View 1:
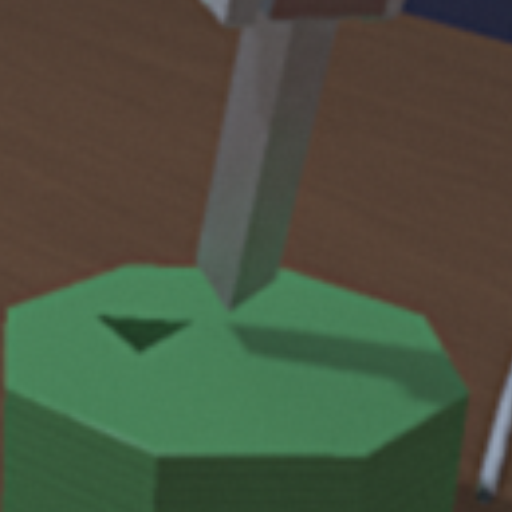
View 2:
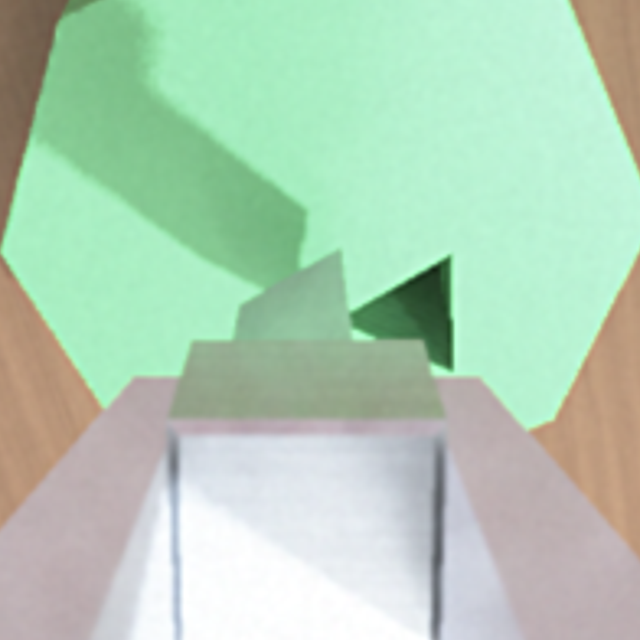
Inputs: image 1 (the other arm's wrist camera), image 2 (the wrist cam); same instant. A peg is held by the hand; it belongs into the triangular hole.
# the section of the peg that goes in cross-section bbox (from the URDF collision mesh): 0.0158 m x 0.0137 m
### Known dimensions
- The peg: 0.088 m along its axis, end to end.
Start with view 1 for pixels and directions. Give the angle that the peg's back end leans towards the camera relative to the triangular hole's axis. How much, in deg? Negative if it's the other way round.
14
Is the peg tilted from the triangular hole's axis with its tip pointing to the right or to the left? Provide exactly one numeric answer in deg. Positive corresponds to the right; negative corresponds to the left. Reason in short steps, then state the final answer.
Tip at (233, 285)
50 mm back along its center line: (284, 51)
If it were straight, that would be at (254, 23)
The difference has a component of 29.7 px to the right
At about 5.75 px/mm, that's 29.7 / 5.75 = 5.2 mm
Its back end leans asin(5.2 / 50) = 6° that way, so its tip points to the left
Answer: -6
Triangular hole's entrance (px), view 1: (142, 329)
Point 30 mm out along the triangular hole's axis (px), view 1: (151, 180)
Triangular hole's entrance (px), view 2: (413, 316)
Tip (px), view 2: (306, 304)
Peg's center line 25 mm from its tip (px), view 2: (306, 351)
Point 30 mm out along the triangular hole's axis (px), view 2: (424, 431)
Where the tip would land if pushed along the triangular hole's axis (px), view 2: (308, 269)
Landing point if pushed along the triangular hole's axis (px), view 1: (229, 335)
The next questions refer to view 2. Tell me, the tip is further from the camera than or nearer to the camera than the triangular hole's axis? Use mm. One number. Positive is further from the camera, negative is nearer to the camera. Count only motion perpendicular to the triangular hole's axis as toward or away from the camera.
-8.1
